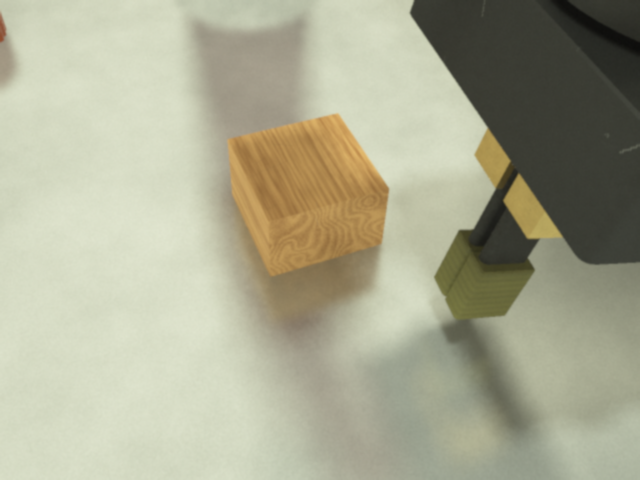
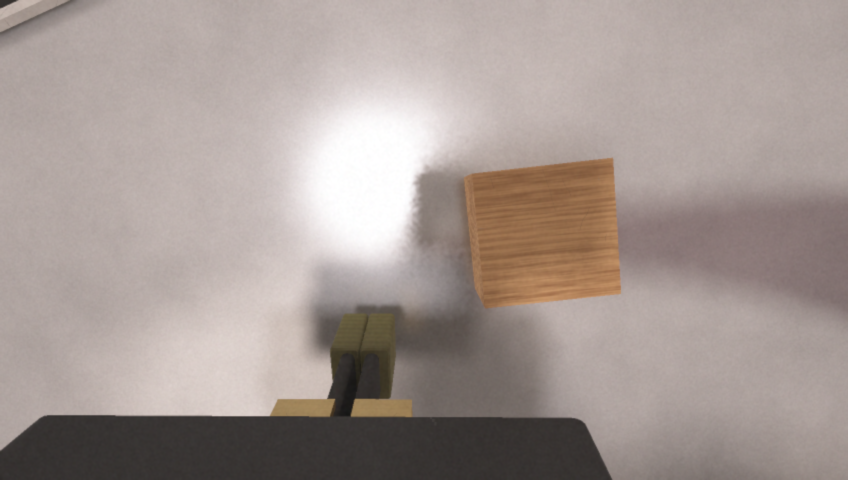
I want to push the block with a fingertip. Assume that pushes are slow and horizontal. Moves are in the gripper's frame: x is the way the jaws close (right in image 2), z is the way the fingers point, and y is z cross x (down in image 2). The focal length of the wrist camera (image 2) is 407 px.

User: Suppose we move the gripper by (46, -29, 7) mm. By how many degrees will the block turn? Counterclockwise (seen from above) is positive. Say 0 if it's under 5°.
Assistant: 0

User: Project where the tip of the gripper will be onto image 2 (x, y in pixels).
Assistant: (499, 254)

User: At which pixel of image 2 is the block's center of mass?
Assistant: (535, 230)

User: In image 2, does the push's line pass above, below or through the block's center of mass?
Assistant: Through it

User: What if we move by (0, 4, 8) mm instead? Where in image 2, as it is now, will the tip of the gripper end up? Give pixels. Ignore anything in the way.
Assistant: (373, 335)
